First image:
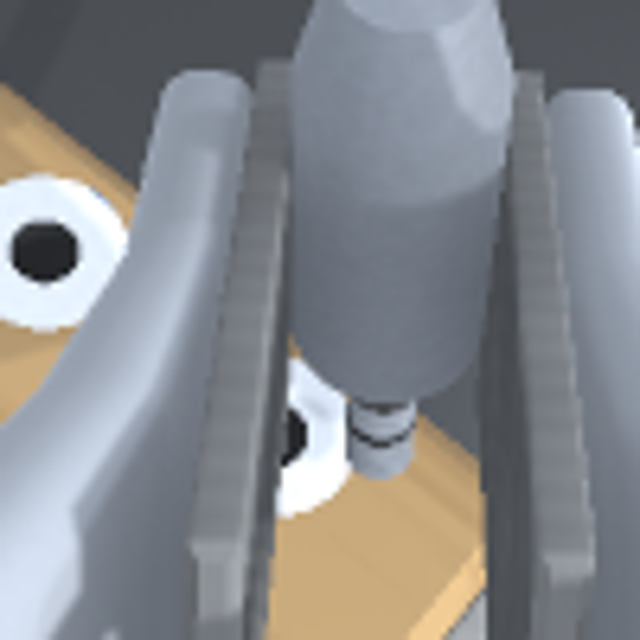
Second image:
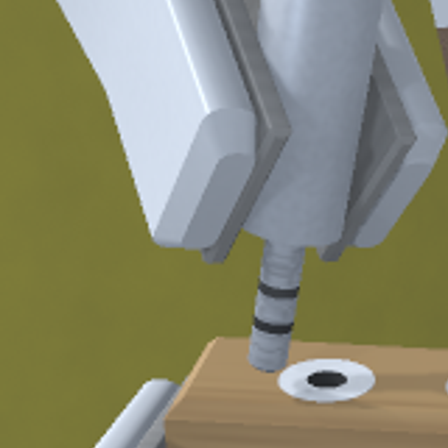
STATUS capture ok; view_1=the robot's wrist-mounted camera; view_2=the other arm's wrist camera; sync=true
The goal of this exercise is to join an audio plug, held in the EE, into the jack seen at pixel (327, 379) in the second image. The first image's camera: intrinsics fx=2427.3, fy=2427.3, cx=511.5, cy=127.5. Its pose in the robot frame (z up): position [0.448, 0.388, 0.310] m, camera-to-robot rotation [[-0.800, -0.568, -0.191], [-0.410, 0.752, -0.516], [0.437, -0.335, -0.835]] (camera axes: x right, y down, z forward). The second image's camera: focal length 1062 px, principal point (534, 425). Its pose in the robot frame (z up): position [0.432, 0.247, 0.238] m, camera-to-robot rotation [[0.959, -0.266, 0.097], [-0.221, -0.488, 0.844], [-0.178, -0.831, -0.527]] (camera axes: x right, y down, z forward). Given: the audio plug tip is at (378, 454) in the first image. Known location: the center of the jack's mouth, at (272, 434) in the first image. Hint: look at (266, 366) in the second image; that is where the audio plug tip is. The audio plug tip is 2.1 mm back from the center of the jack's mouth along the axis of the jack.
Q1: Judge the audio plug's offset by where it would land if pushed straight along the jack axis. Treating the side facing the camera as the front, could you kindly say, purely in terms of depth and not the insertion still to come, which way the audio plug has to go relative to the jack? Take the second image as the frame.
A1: Toward the back
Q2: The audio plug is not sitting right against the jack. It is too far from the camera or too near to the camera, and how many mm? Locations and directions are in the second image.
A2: Too near to the camera, by 1.0 mm.
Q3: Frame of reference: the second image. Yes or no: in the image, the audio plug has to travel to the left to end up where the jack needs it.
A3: No
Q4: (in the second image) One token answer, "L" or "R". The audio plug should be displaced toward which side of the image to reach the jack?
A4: R
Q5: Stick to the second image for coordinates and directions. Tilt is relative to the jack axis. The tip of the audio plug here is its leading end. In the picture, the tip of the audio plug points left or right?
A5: left
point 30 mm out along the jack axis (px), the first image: (368, 179)
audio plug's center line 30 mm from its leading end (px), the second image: (317, 36)
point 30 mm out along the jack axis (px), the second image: (318, 52)
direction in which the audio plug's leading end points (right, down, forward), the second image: [-0.25, 0.85, 0.47]
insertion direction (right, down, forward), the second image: [-0.07, 0.87, 0.49]
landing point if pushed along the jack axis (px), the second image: (267, 386)
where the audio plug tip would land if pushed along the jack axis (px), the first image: (371, 468)
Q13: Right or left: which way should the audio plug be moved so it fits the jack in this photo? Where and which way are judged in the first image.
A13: left
